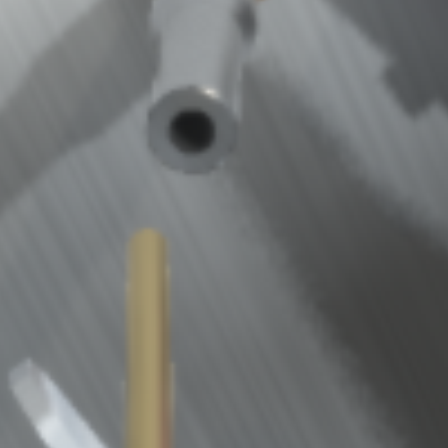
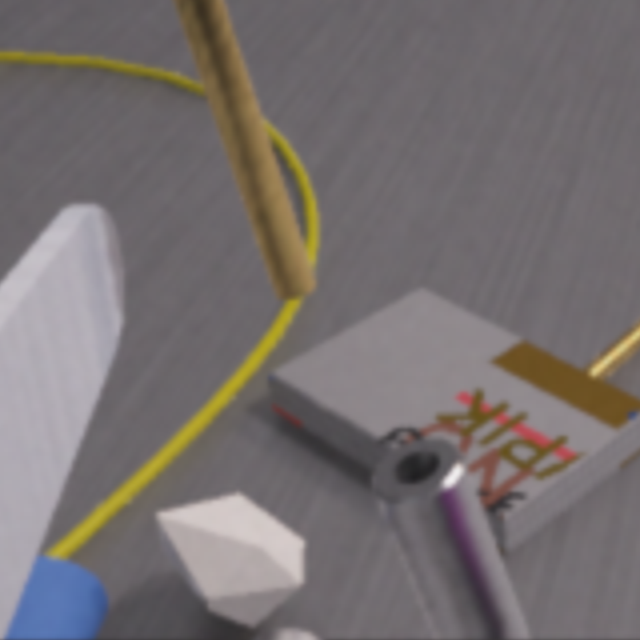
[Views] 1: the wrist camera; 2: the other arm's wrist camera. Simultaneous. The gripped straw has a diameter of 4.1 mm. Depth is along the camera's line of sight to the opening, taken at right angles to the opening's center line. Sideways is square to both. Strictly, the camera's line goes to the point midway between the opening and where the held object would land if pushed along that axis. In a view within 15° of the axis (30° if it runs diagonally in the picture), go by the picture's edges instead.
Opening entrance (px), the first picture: (191, 131)
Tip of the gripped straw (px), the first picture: (148, 248)
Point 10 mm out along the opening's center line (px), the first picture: (188, 164)
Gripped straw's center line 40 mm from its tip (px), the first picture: (148, 421)
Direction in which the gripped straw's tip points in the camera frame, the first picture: [0.00, -0.48, 0.88]
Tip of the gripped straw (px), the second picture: (295, 287)
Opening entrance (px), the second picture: (416, 467)
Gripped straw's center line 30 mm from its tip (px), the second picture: (202, 11)
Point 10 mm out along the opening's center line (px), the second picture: (388, 394)
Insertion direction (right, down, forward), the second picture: [0.23, 0.84, 0.49]
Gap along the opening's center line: 2.53 cm
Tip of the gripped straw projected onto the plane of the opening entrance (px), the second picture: (373, 479)
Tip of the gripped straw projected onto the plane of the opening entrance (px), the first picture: (160, 159)

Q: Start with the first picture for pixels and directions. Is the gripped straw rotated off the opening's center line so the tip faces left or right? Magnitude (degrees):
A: Left, 3°

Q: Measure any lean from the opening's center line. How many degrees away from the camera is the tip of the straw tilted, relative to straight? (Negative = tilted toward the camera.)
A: 2°

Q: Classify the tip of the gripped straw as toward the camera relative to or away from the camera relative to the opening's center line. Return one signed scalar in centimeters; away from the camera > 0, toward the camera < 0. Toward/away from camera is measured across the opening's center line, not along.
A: 0.36
